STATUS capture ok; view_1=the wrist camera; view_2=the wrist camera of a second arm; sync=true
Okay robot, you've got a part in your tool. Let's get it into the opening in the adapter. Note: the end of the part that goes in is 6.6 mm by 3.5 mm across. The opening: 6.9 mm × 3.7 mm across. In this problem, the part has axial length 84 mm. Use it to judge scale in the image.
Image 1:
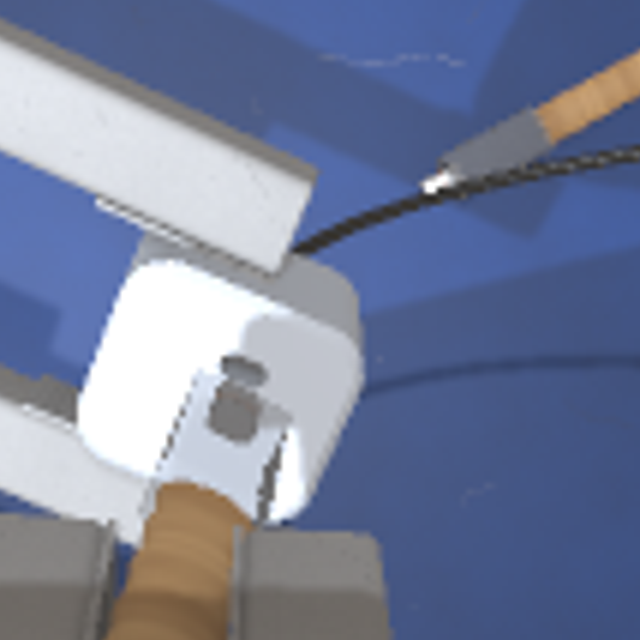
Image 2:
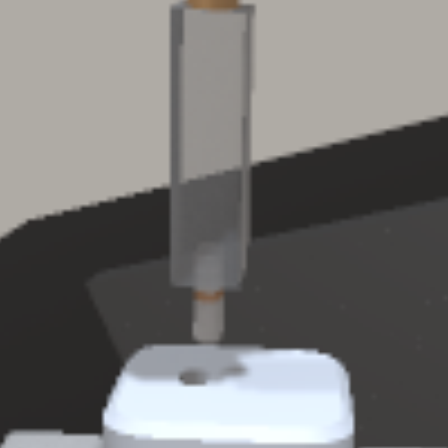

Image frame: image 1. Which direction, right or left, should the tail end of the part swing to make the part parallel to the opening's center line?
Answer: Right
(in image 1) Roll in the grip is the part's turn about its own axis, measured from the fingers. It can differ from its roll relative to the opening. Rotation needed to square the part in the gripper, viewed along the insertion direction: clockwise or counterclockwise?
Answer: Counterclockwise
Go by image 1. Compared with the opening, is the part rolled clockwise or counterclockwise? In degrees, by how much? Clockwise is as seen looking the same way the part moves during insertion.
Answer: Can't tell exactly from this view: somewhere between 28 deg clockwise and 1 deg counterclockwise. I'd look again from closer, or from another side.
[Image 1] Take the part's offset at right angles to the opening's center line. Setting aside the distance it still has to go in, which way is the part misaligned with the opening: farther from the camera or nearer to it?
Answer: Farther
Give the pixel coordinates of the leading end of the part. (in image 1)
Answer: (239, 397)
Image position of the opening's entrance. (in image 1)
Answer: (242, 371)
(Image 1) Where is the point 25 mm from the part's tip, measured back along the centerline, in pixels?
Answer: (219, 465)
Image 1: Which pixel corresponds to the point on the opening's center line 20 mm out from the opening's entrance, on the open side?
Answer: (235, 423)
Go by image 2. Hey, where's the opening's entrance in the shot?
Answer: (194, 376)
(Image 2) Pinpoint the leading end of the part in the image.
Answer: (208, 334)
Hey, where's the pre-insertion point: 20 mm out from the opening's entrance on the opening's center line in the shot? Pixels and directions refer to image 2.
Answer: (196, 223)
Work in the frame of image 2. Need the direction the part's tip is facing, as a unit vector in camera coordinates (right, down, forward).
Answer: [-0.07, 0.90, 0.44]
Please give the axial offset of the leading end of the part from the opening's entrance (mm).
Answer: 6
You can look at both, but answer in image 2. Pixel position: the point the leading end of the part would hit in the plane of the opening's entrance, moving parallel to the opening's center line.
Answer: (207, 376)
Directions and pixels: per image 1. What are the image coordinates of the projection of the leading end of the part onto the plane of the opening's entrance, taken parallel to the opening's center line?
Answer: (241, 383)
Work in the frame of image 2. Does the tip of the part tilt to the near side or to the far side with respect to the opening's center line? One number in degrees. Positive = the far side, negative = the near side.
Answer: 3
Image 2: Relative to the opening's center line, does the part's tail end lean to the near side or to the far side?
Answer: Near side
